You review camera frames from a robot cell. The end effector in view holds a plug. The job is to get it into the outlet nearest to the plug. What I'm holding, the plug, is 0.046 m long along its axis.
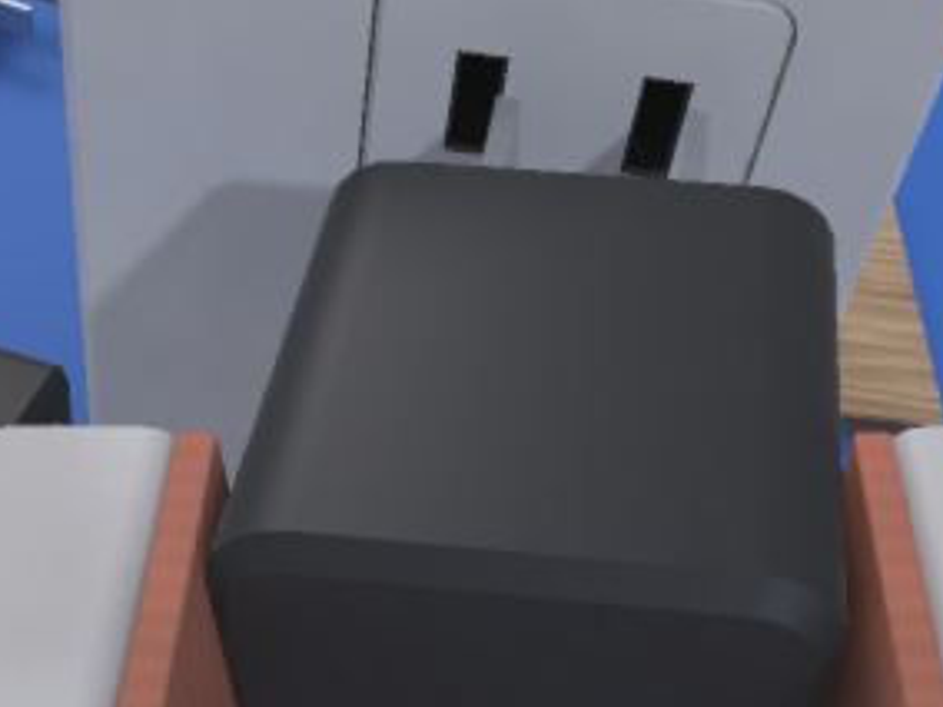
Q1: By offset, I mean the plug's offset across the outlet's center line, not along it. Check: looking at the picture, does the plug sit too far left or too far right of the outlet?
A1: Too far right

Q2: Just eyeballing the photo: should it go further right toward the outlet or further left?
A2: It should go further left.

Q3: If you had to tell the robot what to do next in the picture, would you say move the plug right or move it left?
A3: I'd say move it left.

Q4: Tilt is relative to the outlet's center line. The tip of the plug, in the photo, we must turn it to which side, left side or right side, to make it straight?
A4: left

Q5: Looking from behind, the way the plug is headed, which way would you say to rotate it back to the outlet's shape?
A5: Clockwise.

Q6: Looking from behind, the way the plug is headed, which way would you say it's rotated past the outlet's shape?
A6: Counterclockwise.

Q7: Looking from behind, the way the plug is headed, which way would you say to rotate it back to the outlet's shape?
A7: Clockwise.
